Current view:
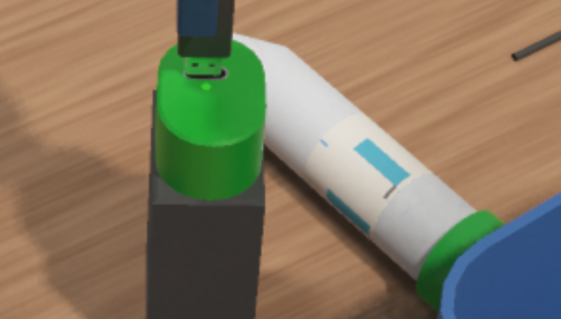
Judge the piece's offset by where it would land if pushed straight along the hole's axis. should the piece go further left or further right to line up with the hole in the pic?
further right

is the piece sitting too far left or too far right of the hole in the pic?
too far left

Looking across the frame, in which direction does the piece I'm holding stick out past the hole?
To the left.
